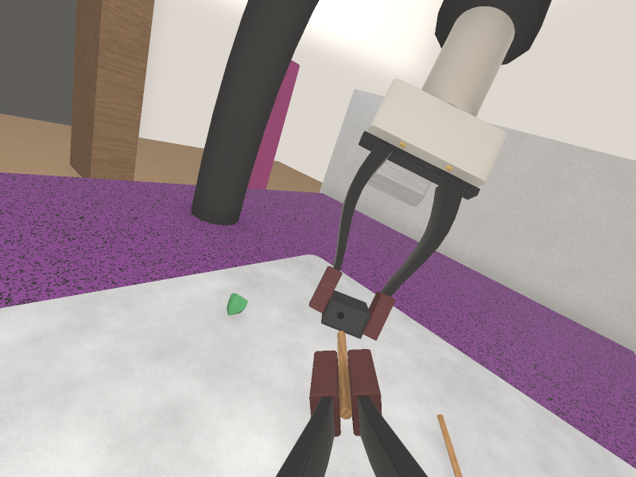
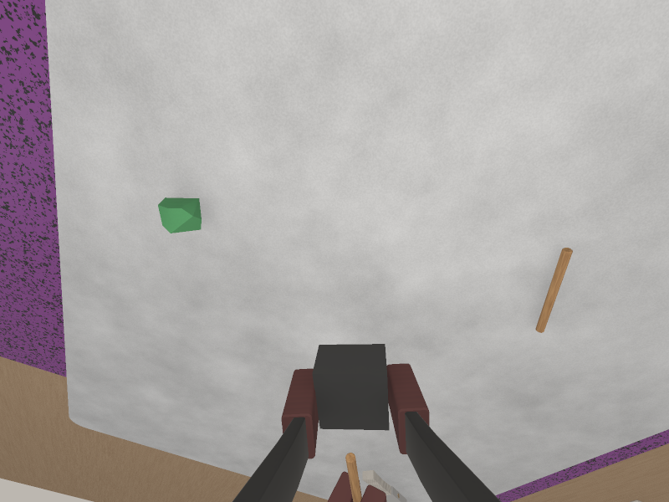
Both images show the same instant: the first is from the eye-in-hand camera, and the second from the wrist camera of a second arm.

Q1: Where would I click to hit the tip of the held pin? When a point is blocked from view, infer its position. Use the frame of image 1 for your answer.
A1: (341, 334)
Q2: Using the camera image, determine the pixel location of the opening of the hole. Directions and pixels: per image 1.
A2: (340, 315)
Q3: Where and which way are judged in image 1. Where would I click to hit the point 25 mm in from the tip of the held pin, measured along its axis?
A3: (342, 360)
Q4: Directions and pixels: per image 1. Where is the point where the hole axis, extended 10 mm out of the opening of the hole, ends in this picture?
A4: (341, 321)
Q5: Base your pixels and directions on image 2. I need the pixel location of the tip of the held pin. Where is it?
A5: (350, 457)
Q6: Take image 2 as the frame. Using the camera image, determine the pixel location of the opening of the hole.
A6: (344, 419)
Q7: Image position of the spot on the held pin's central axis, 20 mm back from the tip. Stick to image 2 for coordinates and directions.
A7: (354, 483)
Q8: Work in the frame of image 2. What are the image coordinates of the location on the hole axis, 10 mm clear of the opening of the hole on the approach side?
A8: (346, 437)
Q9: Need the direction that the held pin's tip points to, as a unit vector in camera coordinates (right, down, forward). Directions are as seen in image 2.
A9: [-0.12, -0.90, -0.43]
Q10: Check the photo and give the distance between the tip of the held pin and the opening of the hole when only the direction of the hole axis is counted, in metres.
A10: 0.0247 m
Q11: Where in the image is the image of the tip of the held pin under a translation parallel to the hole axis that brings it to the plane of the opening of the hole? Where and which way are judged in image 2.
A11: (346, 415)
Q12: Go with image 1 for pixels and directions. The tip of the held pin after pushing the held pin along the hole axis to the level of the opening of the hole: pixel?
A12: (340, 318)
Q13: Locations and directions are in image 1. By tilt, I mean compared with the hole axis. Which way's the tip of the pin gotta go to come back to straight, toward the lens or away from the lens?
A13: Away
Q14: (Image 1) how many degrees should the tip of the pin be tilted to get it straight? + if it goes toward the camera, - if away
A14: -5°
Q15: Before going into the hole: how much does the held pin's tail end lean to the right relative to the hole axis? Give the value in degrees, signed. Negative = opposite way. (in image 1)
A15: -1
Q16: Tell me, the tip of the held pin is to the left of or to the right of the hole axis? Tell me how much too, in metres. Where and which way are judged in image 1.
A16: Left, 0.0006 m
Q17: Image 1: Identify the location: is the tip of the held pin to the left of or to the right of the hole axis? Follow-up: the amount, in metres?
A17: Left, 0.0006 m
